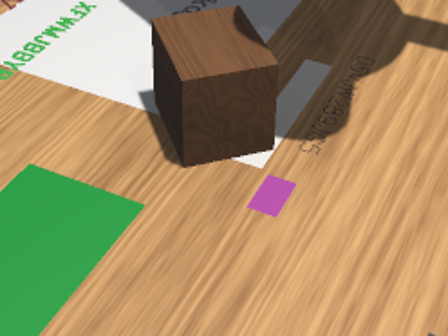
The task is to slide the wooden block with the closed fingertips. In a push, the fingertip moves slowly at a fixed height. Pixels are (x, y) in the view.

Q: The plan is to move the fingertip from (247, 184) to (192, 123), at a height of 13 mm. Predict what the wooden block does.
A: It slides, and turns clockwise by about 25° (seen from above).
